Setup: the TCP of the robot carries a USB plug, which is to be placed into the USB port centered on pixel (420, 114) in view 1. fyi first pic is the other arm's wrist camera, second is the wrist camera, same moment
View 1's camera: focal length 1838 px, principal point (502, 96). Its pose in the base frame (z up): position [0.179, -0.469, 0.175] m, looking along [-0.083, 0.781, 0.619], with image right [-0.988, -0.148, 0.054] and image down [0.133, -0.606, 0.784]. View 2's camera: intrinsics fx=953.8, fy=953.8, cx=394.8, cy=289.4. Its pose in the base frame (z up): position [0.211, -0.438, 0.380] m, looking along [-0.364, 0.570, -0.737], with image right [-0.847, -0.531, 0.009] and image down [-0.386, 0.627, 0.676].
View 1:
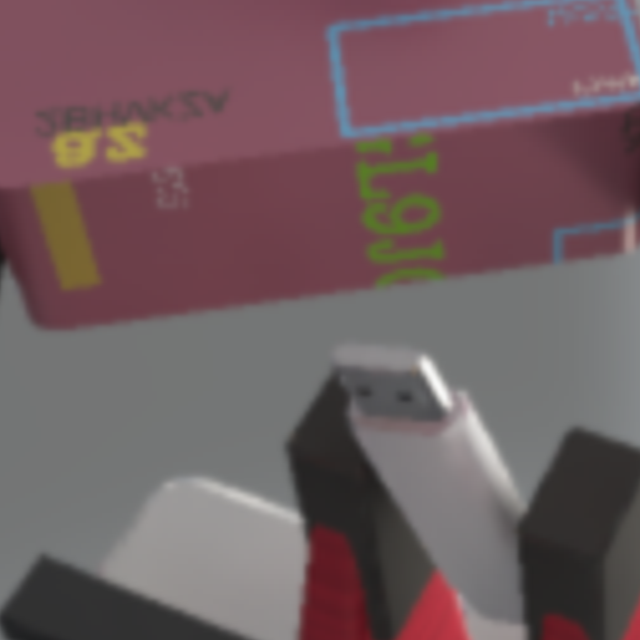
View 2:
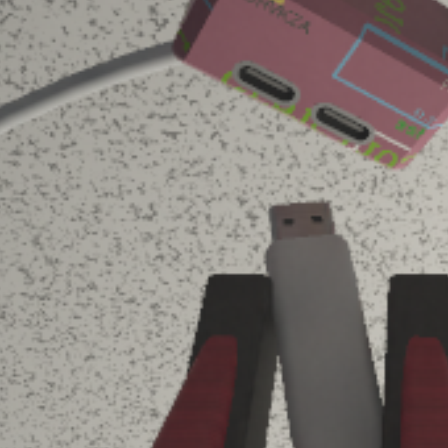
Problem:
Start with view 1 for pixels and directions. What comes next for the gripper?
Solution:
Tilt the USB plug's tail end 15 degrees left and 3 degrees to the far side, pivoting on its tip. Turn it 27 degrees clockwise, as seen from its tail end. Shift the USB plug 5 mm right and 3 mm to the far side. Then slide it straight in.
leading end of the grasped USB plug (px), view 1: (375, 357)
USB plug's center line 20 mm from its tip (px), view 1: (454, 493)
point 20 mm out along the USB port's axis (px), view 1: (435, 288)
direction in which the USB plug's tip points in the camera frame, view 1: [-0.29, -0.68, -0.67]
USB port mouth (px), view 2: (343, 123)
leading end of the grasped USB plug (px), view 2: (299, 207)
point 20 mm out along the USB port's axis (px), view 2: (327, 216)
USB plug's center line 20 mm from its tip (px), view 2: (321, 332)
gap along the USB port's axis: 24 mm
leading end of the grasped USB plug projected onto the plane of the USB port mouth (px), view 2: (321, 94)
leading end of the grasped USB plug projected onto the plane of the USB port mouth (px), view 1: (349, 153)

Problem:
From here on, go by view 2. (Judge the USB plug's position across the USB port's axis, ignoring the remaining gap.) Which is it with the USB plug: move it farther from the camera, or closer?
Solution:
Move it farther from the camera, 5 mm.

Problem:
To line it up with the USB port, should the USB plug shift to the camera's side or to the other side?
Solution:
the other side
